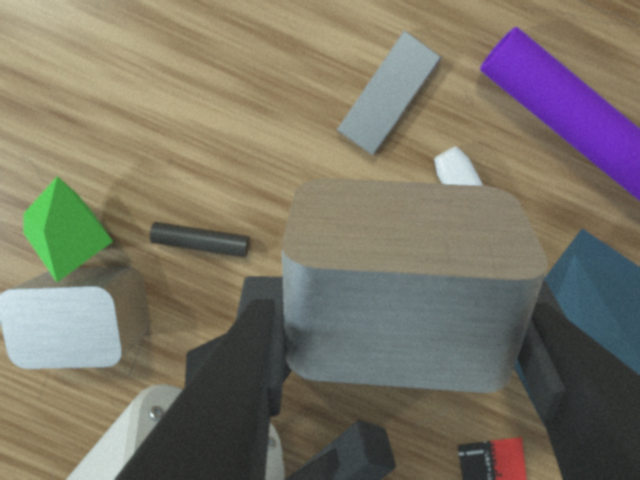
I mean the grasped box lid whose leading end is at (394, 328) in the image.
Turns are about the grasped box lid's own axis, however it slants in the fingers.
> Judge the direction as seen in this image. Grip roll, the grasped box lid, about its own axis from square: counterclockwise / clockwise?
clockwise
